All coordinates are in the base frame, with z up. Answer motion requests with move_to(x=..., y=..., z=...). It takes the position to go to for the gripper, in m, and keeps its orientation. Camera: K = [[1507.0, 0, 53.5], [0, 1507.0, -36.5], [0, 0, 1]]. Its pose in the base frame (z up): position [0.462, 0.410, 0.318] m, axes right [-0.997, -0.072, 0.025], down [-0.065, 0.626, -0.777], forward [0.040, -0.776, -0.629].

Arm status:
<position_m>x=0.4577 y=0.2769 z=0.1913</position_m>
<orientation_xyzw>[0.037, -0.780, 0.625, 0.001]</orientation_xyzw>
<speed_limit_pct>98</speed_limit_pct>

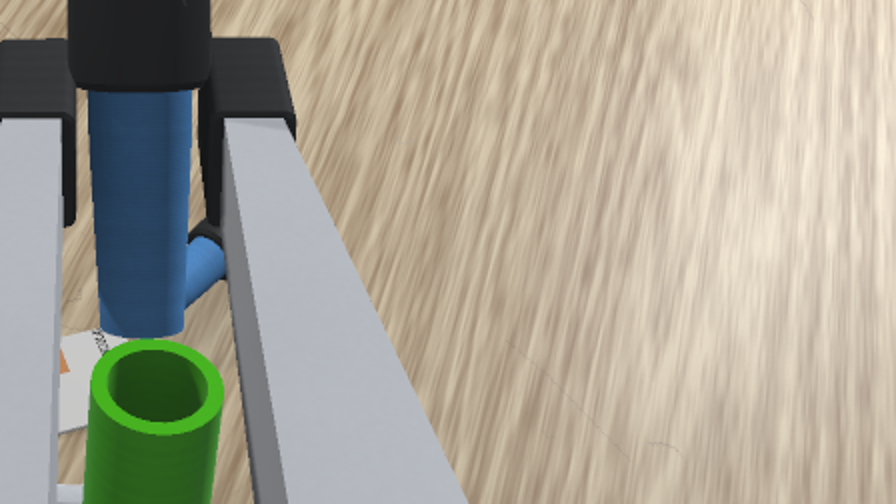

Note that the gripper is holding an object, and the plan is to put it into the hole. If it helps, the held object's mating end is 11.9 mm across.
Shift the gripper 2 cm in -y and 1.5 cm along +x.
move_to(x=0.4727, y=0.2569, z=0.1913)
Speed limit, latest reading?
98%
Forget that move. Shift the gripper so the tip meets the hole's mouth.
move_to(x=0.4550, y=0.2752, z=0.1781)
